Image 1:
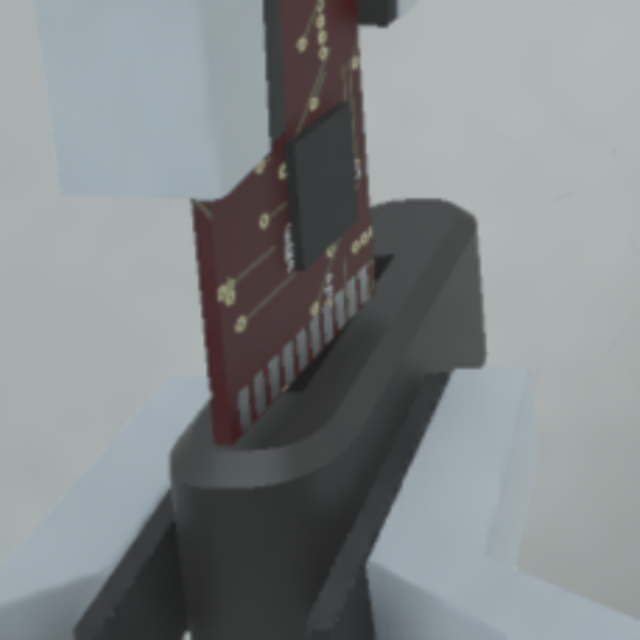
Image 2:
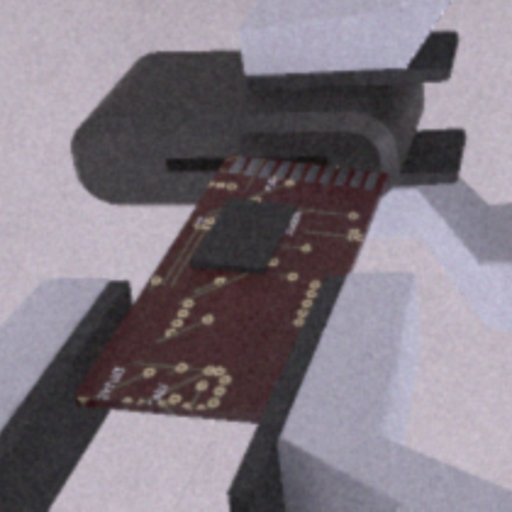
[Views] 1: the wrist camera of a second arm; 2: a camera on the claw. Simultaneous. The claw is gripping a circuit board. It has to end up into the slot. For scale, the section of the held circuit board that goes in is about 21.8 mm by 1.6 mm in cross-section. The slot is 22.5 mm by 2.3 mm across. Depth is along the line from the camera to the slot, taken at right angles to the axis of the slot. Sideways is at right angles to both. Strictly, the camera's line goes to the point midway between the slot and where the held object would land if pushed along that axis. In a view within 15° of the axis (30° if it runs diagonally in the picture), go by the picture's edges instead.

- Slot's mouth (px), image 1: (341, 317)
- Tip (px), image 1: (302, 363)
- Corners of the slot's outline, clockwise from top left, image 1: (373, 255), (395, 254), (303, 392), (276, 393)
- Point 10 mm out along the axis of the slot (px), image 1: (332, 221)
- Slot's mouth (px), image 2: (247, 164)
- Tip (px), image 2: (309, 167)
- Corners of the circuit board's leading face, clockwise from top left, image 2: (229, 153), (389, 172), (388, 181), (228, 163)
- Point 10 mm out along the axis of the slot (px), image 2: (218, 212)
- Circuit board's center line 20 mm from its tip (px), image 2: (256, 269)
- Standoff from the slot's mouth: 0.14 cm
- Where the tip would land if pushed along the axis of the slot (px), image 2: (312, 161)
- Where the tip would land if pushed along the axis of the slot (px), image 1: (304, 377)
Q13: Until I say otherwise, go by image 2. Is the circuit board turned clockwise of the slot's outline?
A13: Yes.
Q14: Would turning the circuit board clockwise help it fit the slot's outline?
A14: No.
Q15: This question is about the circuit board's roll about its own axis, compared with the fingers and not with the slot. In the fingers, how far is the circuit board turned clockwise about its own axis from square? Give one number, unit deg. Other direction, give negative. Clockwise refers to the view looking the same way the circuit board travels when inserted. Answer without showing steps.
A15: +9.0
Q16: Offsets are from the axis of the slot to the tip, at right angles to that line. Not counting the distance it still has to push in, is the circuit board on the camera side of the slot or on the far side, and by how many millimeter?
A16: On the camera side, 4.9 mm.
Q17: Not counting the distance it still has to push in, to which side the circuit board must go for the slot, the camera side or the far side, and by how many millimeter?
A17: To the far side, 4.9 mm.
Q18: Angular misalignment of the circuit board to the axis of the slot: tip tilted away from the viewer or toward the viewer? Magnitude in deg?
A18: Away, 1.5 degrees
